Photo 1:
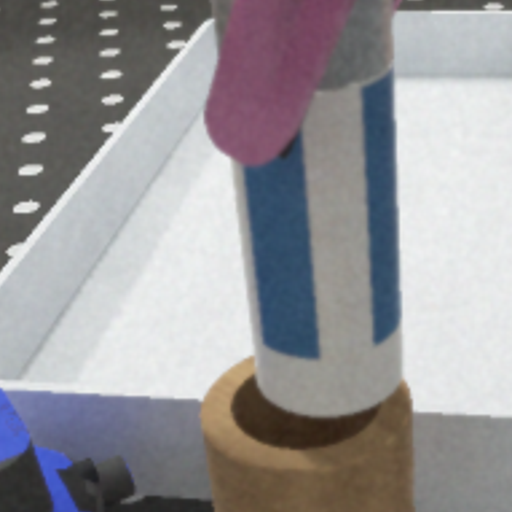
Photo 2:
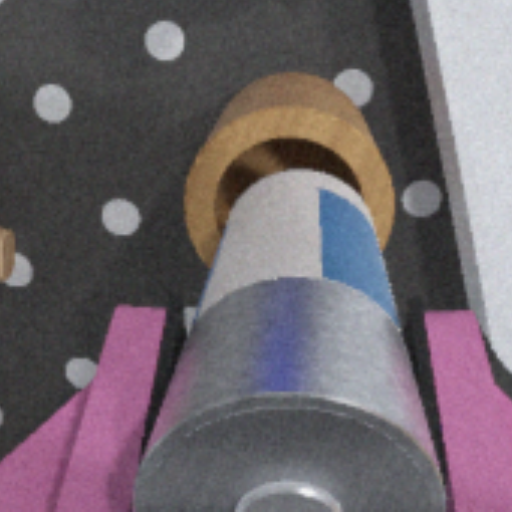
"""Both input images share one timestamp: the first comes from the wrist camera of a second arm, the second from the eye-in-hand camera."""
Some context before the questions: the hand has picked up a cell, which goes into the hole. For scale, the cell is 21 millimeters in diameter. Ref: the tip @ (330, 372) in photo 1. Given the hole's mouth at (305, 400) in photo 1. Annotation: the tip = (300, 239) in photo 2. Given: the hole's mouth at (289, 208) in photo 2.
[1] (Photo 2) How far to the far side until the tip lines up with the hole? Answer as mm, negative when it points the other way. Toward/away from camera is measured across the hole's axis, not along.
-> -3.4
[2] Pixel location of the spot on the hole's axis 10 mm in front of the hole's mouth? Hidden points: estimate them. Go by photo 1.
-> (300, 343)
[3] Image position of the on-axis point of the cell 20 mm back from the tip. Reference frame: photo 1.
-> (320, 250)
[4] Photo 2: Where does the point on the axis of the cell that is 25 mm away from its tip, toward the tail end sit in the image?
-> (297, 300)
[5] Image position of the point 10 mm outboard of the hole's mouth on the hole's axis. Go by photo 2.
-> (288, 226)
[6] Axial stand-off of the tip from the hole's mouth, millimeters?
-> 4.6 mm
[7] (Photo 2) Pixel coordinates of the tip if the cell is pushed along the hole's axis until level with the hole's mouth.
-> (300, 230)
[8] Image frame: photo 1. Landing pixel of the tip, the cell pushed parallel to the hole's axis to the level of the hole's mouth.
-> (332, 398)
